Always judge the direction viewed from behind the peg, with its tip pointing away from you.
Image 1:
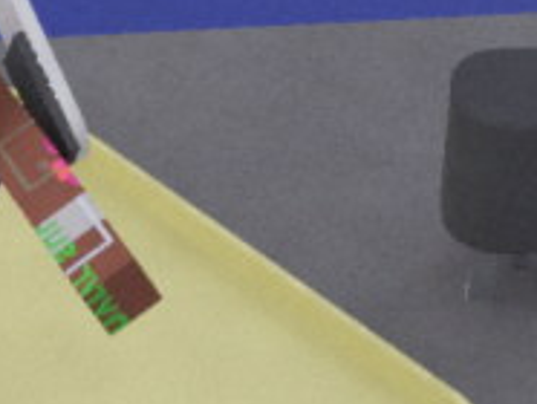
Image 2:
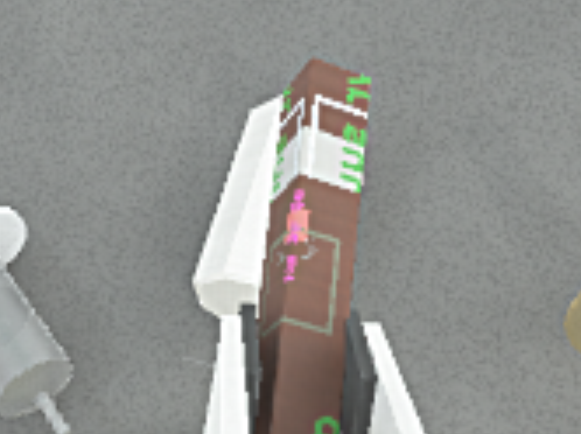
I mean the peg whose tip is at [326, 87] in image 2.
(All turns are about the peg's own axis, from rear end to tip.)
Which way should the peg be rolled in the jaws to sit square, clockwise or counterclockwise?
counterclockwise
